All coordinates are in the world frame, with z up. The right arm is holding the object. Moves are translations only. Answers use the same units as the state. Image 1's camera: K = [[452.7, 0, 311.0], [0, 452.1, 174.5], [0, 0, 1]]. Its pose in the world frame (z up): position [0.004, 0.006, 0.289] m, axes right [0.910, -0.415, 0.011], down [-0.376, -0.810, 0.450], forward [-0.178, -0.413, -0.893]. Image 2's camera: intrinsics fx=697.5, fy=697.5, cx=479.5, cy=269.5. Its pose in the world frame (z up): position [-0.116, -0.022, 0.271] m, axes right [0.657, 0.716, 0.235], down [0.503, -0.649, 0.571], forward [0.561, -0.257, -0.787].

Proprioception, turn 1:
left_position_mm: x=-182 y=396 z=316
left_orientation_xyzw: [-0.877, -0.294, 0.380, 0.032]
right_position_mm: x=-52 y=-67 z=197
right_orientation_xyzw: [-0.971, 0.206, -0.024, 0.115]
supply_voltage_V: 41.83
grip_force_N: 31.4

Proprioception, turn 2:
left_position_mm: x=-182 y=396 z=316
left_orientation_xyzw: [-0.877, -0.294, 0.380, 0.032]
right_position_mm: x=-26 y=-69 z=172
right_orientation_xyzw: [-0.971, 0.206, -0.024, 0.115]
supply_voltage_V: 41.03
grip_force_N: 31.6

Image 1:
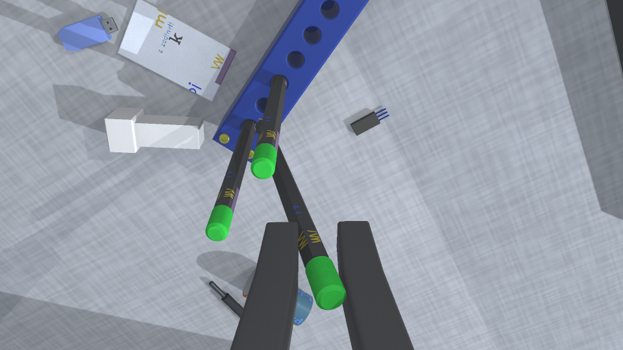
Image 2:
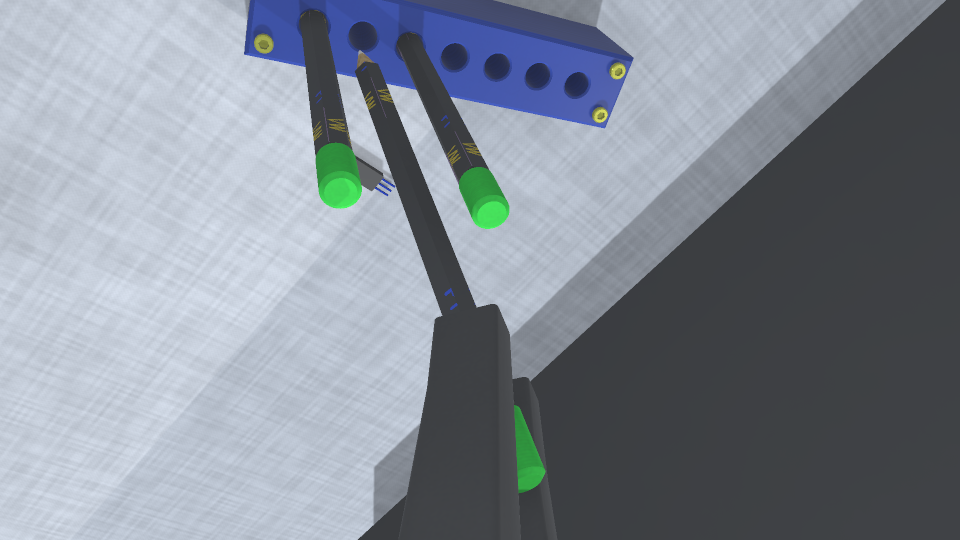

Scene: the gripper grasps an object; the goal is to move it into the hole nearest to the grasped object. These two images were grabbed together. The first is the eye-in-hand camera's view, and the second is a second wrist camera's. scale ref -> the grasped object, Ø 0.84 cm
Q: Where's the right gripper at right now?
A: x=-26 y=-69 z=172
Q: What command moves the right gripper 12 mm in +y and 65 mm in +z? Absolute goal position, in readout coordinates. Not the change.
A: x=-26 y=-57 z=237
